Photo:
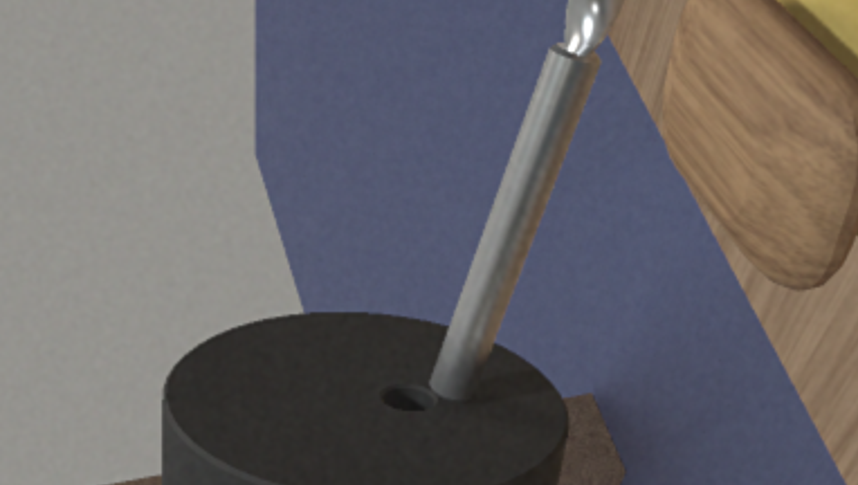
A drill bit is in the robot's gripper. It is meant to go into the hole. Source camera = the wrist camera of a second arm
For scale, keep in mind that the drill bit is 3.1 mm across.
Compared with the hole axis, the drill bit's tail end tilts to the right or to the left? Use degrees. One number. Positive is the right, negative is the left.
+11
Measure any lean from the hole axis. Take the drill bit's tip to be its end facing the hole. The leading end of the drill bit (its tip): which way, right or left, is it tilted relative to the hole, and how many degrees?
Left, 11°
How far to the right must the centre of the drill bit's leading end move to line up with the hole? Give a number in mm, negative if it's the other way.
-2.7
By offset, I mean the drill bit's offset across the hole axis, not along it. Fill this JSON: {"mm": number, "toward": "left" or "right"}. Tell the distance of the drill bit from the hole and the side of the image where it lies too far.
{"mm": 2.7, "toward": "right"}
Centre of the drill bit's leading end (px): (450, 392)
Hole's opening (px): (408, 397)
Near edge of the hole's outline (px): (406, 409)
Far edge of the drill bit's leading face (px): (450, 383)
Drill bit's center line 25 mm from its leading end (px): (589, 16)
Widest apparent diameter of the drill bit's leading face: 46 px
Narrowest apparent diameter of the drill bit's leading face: 19 px
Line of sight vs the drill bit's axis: 66 degrees
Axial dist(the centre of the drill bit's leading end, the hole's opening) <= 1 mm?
Yes
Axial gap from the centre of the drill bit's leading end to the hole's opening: 0.4 mm
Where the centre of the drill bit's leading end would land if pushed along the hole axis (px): (449, 398)
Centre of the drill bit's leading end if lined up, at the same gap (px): (409, 392)
